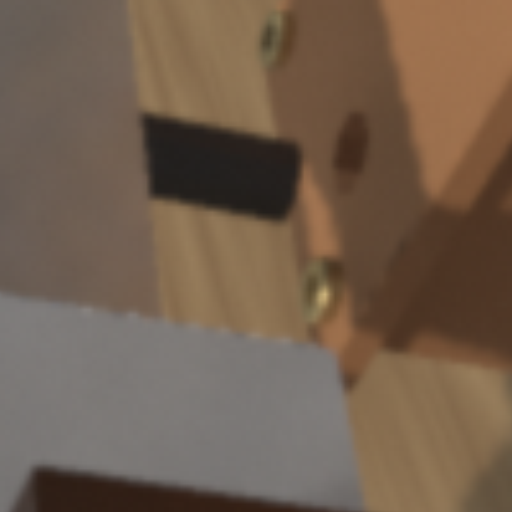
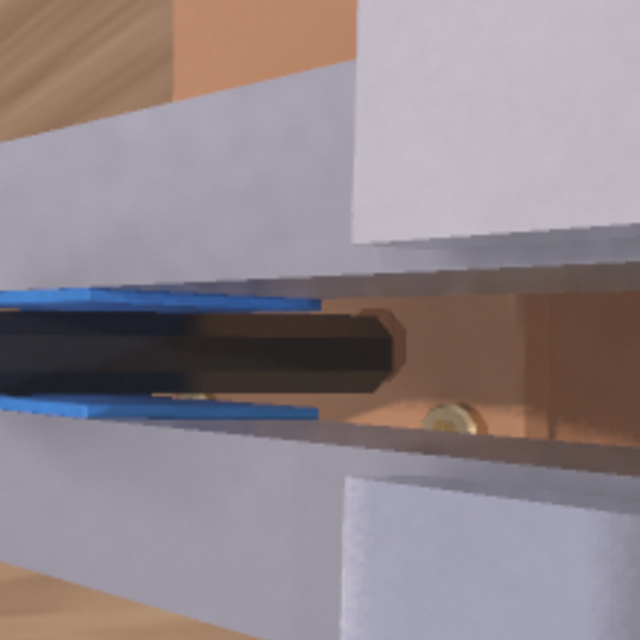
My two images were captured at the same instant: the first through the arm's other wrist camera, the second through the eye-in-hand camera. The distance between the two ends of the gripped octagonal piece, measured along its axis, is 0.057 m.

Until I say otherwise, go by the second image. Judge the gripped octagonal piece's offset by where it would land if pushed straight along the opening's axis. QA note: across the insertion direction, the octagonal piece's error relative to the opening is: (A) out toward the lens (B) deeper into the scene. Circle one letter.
A
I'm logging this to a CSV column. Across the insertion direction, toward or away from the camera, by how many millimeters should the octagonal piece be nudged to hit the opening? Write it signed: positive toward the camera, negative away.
-4.2
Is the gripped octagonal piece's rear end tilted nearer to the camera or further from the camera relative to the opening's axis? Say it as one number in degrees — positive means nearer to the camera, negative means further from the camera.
-1
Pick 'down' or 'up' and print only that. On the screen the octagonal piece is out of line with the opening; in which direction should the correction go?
up
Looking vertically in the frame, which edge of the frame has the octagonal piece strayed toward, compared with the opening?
The bottom edge
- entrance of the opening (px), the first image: (350, 152)
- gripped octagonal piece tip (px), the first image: (287, 182)
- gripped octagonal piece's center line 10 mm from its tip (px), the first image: (168, 159)
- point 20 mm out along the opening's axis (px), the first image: (116, 109)
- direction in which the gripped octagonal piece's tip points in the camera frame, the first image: [0.97, 0.19, 0.13]
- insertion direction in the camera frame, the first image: [0.97, 0.18, 0.15]
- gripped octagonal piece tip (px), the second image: (363, 353)
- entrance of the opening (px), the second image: (374, 346)
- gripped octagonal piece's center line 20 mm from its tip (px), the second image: (170, 353)
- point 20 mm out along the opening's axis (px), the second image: (196, 345)
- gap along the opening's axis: 5.8 mm
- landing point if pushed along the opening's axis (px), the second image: (413, 353)
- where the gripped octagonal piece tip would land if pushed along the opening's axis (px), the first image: (354, 195)
